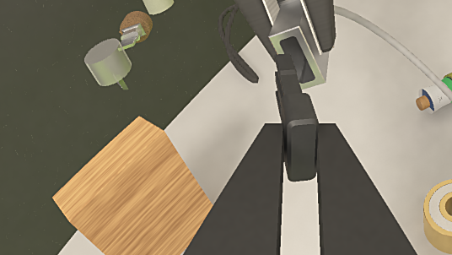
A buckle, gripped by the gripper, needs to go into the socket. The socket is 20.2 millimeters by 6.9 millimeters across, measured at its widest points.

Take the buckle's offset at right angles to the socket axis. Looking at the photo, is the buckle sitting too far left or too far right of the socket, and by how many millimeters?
Too far left, 4 mm
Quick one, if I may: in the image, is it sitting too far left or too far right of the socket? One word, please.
left
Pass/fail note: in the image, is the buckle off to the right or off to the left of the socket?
Off to the left
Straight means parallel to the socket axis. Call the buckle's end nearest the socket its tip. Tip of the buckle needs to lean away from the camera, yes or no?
No
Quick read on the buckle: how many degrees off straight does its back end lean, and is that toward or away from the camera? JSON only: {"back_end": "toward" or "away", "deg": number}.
{"back_end": "toward", "deg": 5}
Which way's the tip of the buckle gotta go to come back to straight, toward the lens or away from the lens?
Toward
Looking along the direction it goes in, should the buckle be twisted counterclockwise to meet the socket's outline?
Yes.
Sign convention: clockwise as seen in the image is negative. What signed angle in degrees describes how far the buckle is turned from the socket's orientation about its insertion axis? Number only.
-24
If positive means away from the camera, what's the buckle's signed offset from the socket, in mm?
+3 mm
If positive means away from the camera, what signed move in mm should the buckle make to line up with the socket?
-3 mm
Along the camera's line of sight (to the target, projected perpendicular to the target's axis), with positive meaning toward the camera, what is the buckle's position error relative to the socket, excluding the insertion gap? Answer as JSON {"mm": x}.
{"mm": -3}
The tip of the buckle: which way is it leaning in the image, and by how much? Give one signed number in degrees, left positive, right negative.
15°
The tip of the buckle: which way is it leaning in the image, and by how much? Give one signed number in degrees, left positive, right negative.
15°
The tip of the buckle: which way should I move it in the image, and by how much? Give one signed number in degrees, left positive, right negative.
-15°
